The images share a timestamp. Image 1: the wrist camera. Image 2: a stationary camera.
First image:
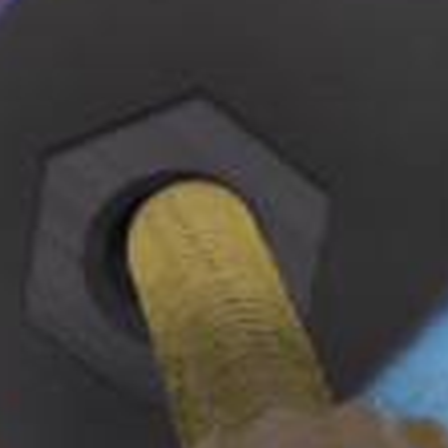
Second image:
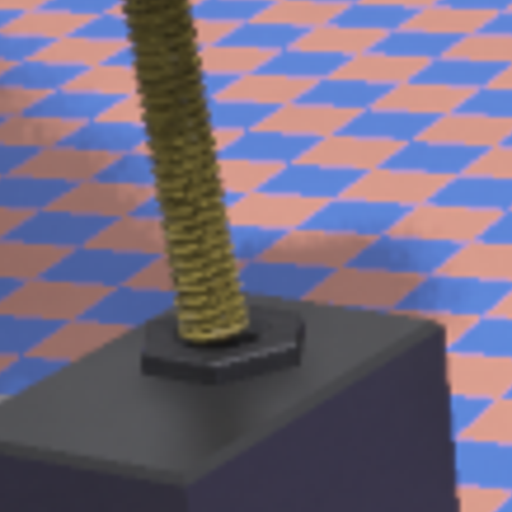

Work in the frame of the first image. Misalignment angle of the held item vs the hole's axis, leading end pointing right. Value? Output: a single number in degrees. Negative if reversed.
-3
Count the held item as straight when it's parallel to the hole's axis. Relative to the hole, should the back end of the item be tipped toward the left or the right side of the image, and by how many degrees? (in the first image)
Toward the left side, 3 degrees
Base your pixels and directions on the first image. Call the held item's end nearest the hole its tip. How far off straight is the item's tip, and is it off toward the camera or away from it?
4°, toward the camera
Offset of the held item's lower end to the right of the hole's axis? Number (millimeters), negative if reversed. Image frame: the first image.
+1.5
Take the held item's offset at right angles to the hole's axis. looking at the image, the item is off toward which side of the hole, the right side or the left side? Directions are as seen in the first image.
the right side
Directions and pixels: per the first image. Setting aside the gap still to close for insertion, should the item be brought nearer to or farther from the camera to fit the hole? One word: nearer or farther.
farther
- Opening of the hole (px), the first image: (174, 260)
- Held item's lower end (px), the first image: (191, 241)
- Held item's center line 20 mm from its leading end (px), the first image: (228, 343)
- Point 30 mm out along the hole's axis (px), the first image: (202, 399)
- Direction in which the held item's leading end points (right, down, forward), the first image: [0.01, -0.46, 0.89]
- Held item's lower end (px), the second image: (213, 329)
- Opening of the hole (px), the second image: (222, 331)
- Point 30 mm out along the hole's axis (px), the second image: (199, 124)
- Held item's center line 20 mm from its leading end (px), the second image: (189, 190)
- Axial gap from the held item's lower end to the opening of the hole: 1.1 mm
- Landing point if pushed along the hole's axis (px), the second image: (214, 336)
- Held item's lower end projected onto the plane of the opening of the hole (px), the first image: (190, 237)
